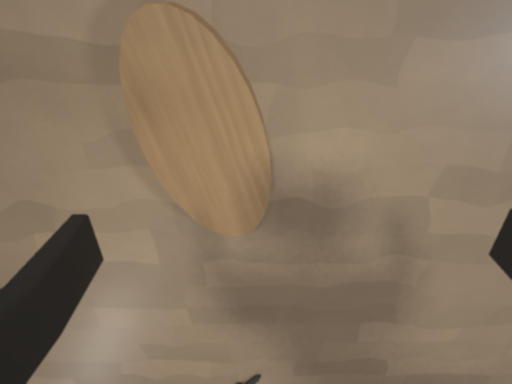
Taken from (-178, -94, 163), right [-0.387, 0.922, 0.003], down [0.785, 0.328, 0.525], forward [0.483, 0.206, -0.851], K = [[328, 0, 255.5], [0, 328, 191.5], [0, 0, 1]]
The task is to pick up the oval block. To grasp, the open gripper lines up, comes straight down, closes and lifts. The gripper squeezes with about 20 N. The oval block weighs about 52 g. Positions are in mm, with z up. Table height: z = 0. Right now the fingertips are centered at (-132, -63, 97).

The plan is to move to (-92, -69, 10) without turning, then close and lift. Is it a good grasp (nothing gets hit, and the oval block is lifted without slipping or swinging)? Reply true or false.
true

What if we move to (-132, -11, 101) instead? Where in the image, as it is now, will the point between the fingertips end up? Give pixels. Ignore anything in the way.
(463, 300)

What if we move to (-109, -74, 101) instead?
(225, 293)

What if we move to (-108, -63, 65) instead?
(258, 229)

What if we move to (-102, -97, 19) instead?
(188, 157)
